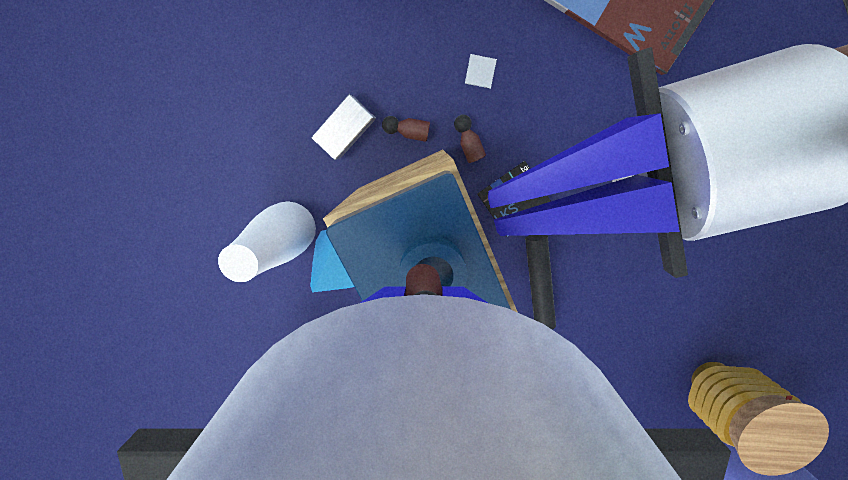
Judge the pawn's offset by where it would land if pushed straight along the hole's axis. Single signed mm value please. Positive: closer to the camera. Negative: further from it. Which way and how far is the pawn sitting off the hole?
2

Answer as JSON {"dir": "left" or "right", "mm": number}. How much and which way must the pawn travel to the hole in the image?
{"dir": "right", "mm": 4}

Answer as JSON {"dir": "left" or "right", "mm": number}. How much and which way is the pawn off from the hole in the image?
{"dir": "left", "mm": 4}
